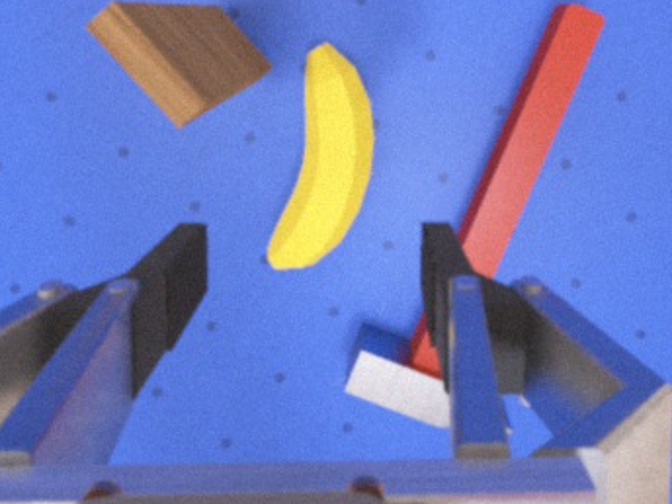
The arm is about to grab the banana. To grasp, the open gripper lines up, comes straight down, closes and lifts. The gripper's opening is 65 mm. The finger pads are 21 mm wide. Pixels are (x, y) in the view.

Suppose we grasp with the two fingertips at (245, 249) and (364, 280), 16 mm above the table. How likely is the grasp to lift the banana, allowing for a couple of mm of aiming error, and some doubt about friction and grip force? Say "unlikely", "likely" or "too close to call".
too close to call
